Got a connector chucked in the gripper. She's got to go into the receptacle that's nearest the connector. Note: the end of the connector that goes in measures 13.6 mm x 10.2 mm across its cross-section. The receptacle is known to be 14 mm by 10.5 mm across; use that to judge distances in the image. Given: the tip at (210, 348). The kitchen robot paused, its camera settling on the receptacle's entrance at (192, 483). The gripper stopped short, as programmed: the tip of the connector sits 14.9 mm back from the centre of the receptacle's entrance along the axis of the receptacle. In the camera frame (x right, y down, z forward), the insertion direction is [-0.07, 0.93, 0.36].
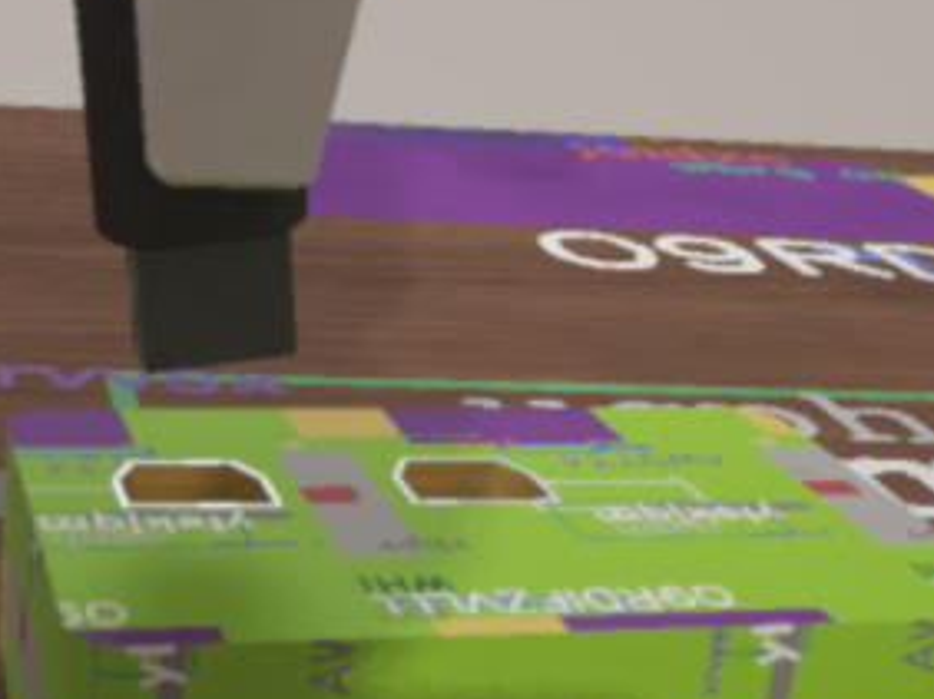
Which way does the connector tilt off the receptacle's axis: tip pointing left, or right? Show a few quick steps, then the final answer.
Tip at (210, 348)
10 mm back along its center line: (202, 240)
If it were straight, that would be at (218, 239)
The difference has a component of 15.3 px left
At about 11.32 px/mm, that's 15.3 / 11.32 = 1.4 mm
Its back end leans asin(1.4 / 10) = 8° that way, so its tip points right
Final answer: Right

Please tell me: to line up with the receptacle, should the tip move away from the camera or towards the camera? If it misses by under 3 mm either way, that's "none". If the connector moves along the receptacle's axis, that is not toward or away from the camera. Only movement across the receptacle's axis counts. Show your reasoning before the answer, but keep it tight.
Tip at (210, 348), receptacle at (192, 483)
Gap along the axis ≈ 14.9 mm
Pushed straight in, it lands at (199, 500)
Its miss has a component of 16.3 px towards the camera
Scale that way ≈ 3.92 px/mm
Offset = 16.3 / 3.92 = 4.2 mm
Final answer: Away

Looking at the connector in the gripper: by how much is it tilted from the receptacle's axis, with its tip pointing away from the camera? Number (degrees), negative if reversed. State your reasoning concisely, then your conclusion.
Tip at (210, 348)
10 mm back along its center line: (202, 240)
If it were straight, that would be at (218, 239)
The difference has a component of 0.9 px towards the camera
At about 2.73 px/mm, that's 0.9 / 2.73 = 0.3 mm
Its back end leans asin(0.3 / 10) = 2° that way, so its tip points away from the camera
Final answer: 2
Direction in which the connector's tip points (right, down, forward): [0.06, 0.92, 0.39]
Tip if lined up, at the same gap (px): (202, 334)
